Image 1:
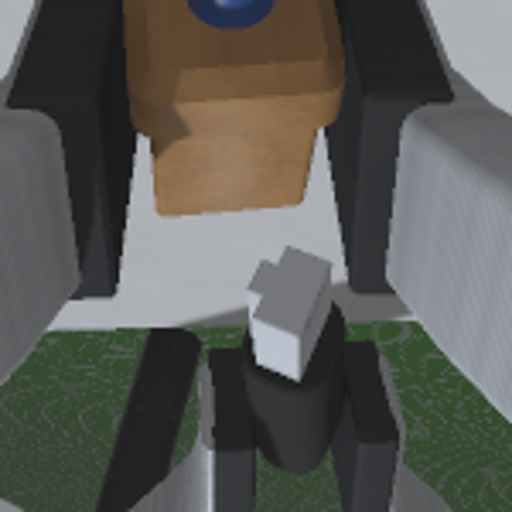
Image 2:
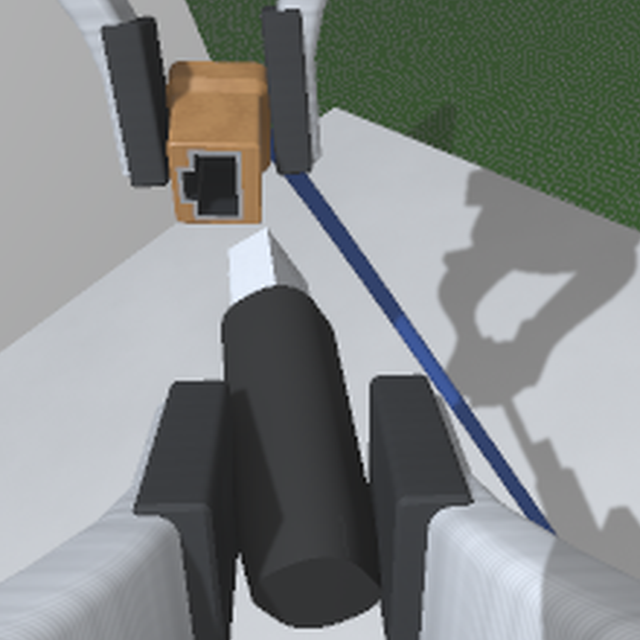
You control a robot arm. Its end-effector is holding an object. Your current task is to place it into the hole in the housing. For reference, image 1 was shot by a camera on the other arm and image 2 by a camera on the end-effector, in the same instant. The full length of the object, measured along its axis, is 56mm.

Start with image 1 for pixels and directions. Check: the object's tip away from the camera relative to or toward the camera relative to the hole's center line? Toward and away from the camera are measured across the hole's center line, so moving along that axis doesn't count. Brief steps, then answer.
Image 1: tip at (292, 289), hole at (223, 146)
Image 2: tip at (268, 265), hole at (216, 186)
Let g be the gap along the axis, d the offset away from image 1's camera, and s the offset to the right in image 1
s ≈ 10.3 mm
In image 1 it looks 18.2 mm out along the axis: 0.52 g - 0.85 d + 0.09 s = 18.2
In image 2 it looks 10.1 mm out along the axis: 0.58 g + 0.76 d - 0.29 s = 10.1
Solving: g = 27.3 mm, d = -3.6 mm
Answer: Toward

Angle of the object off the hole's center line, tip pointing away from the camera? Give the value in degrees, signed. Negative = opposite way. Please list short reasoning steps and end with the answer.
Tip at (292, 289)
50 mm back along its center line: (296, 420)
If it were straight, that would be at (267, 399)
The difference has a component of 16.8 px toward the camera
At about 5.88 px/mm, that's 16.8 / 5.88 = 2.9 mm
Its rear end leans asin(2.9 / 50) = 3° that way, so its tip points away from the camera
Answer: 3

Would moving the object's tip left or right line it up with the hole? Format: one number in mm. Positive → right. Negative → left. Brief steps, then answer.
Tip at (292, 289), hole at (223, 146)
Gap along the axis ≈ 27.5 mm
Pushed straight in, it lands at (314, 188)
Its miss has a component of 95.8 px right
Scale that way ≈ 9.27 px/mm
Offset = 95.8 / 9.27 = 10.3 mm
Answer: -10.3

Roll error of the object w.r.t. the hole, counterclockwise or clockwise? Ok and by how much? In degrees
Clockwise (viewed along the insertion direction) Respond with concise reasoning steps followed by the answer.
Across its tip, its midline runs from (261, 276) to (323, 301)
Matched to the hole, that would run from (259, 293) to (325, 284)
So it's rolled about 32° counterclockwise
Answer: Counterclockwise, 32°
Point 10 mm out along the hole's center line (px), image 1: (221, 190)
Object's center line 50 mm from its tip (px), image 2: (309, 543)
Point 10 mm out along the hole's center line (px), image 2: (214, 223)
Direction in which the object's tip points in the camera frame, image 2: [-0.13, -0.77, 0.63]
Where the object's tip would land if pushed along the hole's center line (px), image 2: (268, 156)

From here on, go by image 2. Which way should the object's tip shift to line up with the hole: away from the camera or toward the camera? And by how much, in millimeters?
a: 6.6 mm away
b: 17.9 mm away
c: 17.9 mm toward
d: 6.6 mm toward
a
